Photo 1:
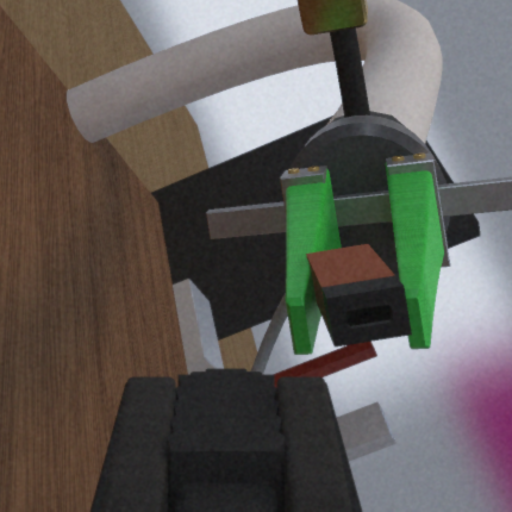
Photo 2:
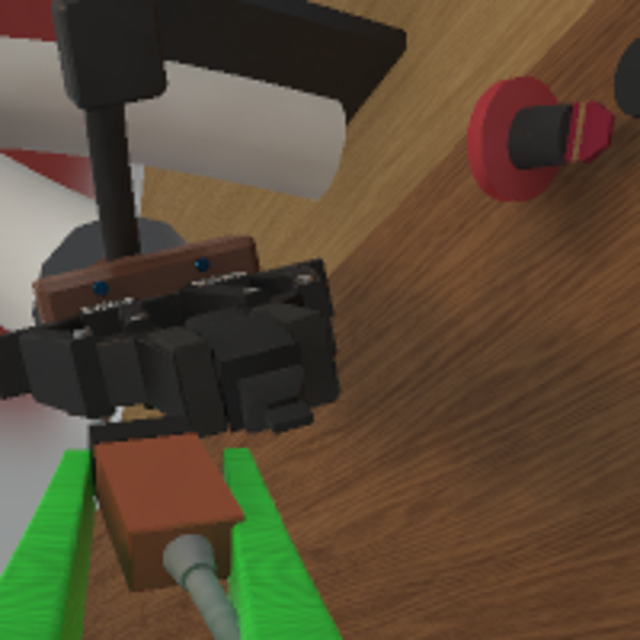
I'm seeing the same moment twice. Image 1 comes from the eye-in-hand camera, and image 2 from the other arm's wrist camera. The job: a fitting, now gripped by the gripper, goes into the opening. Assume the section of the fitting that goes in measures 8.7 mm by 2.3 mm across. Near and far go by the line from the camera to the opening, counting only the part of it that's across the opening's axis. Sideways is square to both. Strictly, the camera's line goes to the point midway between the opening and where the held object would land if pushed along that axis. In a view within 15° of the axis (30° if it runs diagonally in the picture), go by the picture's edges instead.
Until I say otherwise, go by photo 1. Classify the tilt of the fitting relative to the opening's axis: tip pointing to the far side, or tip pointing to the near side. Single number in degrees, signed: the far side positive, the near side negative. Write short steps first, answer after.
If it were straight, the fitting would be seen about 26° from end-on
It's seen about 26° from end-on
Its rear end leans 26 - 26 = 0°
=> 0
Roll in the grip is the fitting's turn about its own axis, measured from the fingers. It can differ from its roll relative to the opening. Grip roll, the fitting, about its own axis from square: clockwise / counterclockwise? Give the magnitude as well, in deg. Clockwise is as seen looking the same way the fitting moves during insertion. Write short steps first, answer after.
Across its tip, its midline runs from [206, 373] to [245, 373]
Square in the fingers, that would run from [206, 373] to [245, 373]
So it's rolled about 0°
=> 0°
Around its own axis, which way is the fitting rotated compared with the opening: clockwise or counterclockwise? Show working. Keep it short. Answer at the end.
Across its tip, its midline runs from [206, 373] to [245, 373]
Matched to the opening, that would run from [206, 377] to [245, 370]
So it's rolled about 9° clockwise
=> Clockwise
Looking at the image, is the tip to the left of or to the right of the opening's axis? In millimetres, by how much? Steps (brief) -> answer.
Tip at [226, 373], opening at [369, 316]
Gap along the axis ≈ 8.4 mm
Pushed straight in, it lands at [226, 355]
Its miss has a component of 148.4 px left
Scale that way ≈ 4.48 px/mm
Offset = 148.4 / 4.48 = 33.1 mm
=> Left, 33.1 mm
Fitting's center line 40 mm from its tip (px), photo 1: [226, 506]
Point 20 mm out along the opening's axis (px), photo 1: [393, 357]
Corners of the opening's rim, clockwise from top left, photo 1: [346, 312], [389, 305], [391, 320], [349, 327]
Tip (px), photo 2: [294, 424]
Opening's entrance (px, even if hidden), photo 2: [137, 447]
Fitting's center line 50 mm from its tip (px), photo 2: [221, 334]
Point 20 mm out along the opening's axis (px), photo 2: [115, 401]
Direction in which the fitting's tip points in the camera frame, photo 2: [0.29, 0.34, -0.90]
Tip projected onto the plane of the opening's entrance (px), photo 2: [309, 443]
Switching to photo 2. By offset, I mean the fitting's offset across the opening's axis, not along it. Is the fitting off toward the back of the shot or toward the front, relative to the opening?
Toward the back
